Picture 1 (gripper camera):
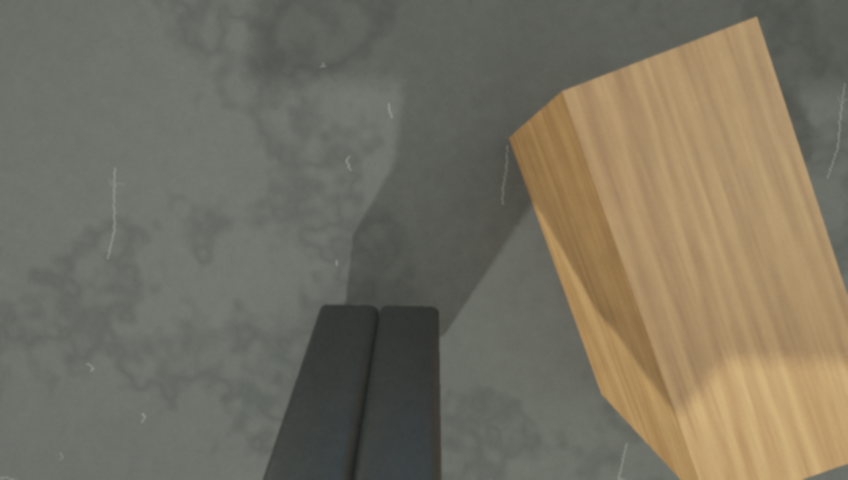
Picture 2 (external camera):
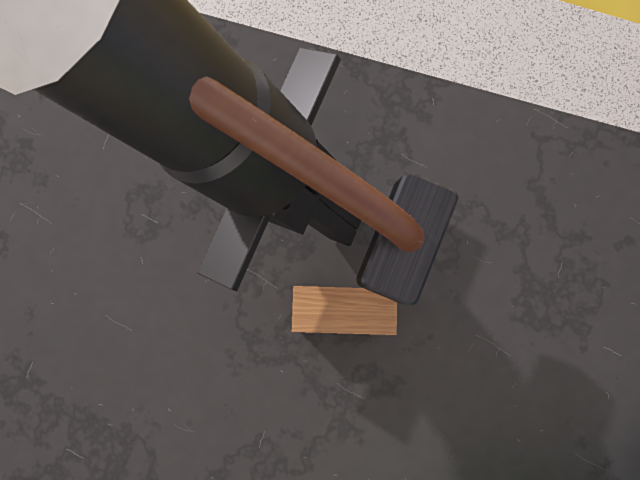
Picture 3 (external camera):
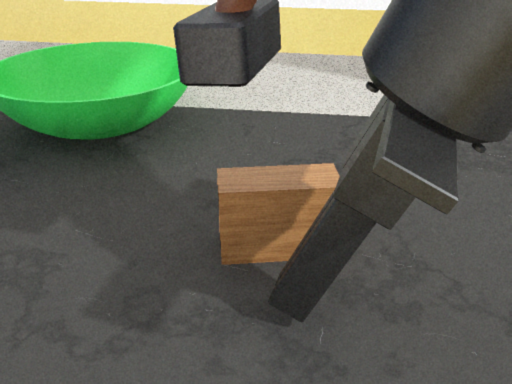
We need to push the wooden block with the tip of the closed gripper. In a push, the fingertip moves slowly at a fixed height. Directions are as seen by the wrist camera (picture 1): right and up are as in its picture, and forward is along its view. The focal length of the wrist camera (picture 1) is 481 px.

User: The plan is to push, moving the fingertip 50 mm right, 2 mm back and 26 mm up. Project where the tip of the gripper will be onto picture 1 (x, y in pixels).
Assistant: (613, 219)

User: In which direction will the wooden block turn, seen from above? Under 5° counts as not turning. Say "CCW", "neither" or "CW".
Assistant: CW

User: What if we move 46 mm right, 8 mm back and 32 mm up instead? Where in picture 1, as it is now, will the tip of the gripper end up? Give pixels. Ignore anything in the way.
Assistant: (605, 189)

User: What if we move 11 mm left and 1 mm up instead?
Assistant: (332, 335)
